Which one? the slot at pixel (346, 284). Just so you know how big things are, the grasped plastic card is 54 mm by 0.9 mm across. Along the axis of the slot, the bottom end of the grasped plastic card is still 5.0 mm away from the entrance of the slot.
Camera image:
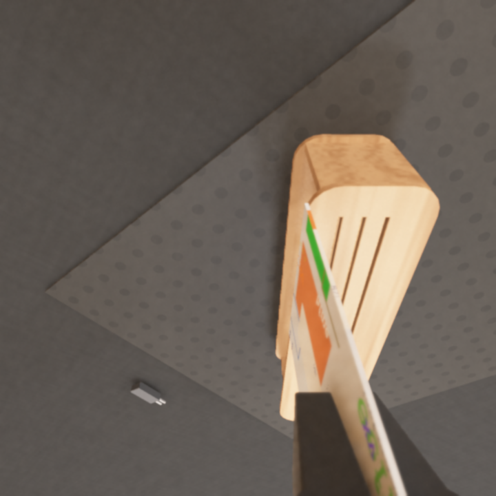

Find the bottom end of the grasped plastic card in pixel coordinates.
(296, 277)
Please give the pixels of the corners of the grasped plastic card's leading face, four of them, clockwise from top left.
(303, 207), (307, 207), (291, 329), (289, 329)
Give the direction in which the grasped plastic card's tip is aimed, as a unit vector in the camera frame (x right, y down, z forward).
[-0.04, -0.63, 0.77]
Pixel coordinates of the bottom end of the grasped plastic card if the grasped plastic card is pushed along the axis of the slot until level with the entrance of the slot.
(295, 266)
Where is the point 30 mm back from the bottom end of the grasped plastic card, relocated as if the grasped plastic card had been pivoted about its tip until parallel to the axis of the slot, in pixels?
(310, 365)
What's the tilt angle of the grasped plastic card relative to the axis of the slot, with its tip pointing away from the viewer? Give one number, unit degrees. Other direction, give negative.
-1
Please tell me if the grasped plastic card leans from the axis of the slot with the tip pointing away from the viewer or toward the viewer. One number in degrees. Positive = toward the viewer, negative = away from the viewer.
1
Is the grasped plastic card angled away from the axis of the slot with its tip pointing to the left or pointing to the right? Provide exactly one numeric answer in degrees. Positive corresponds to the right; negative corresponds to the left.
-2
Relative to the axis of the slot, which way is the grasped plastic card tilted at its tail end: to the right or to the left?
Right
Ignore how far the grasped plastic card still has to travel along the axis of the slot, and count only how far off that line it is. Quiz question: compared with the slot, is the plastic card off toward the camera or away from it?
Toward it
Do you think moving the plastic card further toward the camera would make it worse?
Yes
